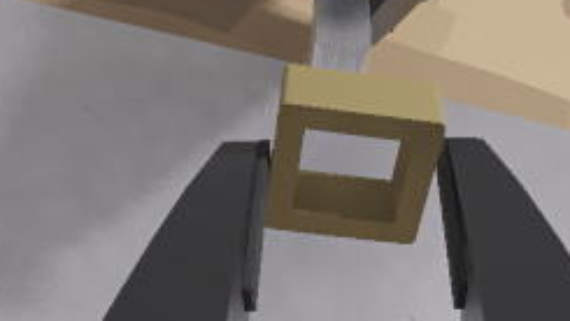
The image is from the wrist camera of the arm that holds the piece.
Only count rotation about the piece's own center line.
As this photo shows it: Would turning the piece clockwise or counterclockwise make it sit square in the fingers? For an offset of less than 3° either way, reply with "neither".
counterclockwise
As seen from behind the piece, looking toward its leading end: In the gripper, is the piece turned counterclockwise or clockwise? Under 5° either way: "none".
clockwise
